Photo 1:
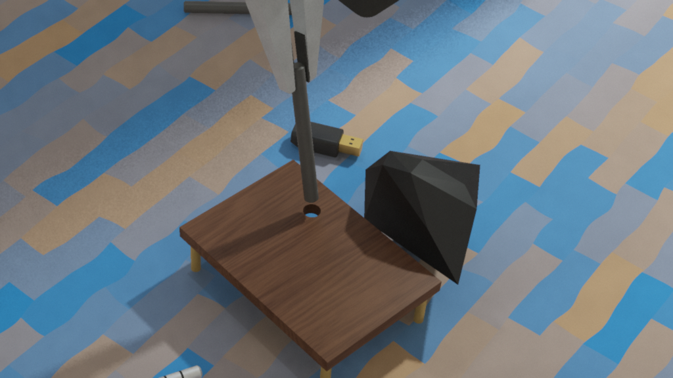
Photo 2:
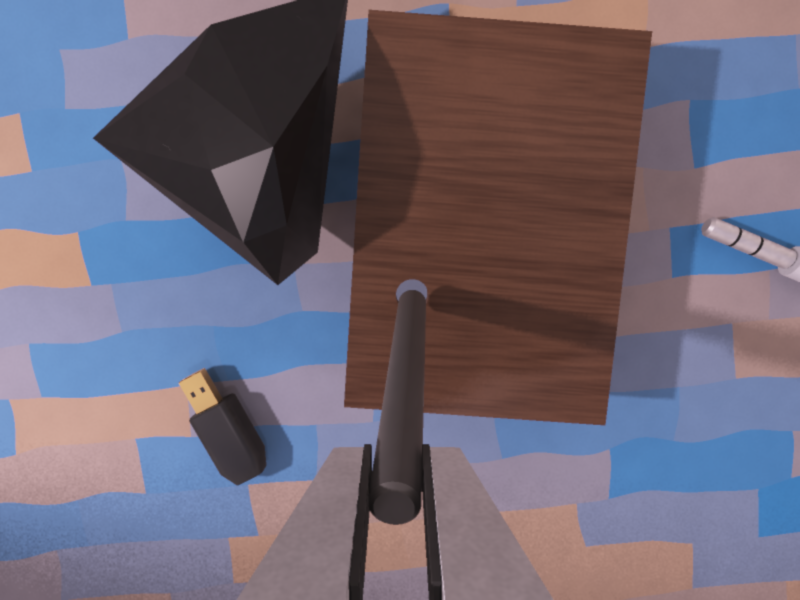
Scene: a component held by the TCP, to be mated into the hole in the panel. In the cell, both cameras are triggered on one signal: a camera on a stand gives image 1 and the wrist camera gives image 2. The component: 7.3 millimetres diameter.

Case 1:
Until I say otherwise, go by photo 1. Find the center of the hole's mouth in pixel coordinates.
x=311, y=210
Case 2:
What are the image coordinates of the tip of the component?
x=311, y=199
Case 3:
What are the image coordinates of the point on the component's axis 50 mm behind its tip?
x=301, y=112
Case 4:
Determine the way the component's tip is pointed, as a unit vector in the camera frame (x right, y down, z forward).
[0.08, 0.83, 0.55]
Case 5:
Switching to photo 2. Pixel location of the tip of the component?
x=412, y=301
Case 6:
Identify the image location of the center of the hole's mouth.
x=412, y=295
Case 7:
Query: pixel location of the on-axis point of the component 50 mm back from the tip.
x=403, y=403
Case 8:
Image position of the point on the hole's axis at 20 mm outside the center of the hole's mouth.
x=414, y=304
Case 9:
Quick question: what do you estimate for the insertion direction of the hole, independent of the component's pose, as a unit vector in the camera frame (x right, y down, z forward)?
[0.00, -0.11, 0.99]
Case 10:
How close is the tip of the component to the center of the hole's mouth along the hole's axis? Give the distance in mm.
7.3 mm
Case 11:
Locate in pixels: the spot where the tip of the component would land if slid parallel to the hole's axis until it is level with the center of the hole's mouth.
x=411, y=298
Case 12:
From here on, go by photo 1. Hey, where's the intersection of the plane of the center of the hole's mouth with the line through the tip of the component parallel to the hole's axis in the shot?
x=310, y=209
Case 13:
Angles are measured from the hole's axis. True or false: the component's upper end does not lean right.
true
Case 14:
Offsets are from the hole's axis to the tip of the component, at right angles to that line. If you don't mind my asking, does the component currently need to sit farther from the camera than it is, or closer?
closer
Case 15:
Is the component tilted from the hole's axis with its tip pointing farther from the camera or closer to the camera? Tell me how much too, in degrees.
Closer, 12°
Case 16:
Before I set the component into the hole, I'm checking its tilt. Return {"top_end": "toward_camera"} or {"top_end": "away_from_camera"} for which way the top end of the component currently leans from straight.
{"top_end": "away_from_camera"}
